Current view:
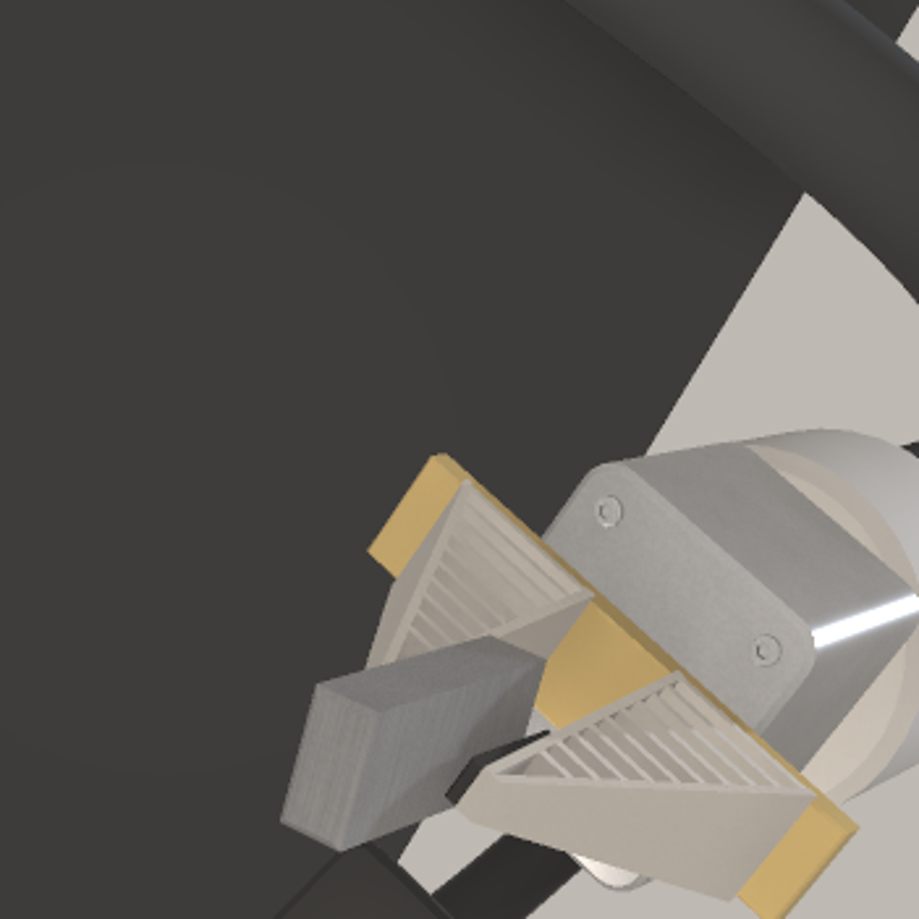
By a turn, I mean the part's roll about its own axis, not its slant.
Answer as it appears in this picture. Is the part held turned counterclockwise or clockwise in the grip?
Counterclockwise

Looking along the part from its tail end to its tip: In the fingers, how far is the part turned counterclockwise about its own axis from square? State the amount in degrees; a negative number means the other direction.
-20
